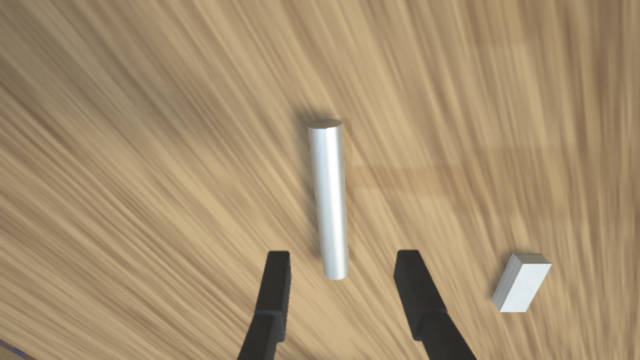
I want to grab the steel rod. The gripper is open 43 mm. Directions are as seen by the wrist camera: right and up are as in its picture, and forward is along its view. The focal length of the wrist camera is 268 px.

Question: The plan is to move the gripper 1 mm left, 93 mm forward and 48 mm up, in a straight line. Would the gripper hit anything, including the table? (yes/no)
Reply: yes

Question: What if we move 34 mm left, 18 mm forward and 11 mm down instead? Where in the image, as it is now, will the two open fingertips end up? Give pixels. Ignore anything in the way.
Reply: (224, 275) and (313, 275)

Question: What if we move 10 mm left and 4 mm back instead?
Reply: (264, 267) and (372, 266)

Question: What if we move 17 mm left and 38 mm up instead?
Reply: (250, 172) and (354, 171)

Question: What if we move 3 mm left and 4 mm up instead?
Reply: (283, 254) and (387, 253)

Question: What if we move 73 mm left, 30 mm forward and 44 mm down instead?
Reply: (156, 331) and (238, 330)

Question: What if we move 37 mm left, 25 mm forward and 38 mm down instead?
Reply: (222, 325) and (307, 324)

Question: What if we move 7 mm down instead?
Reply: (291, 281) and (395, 280)
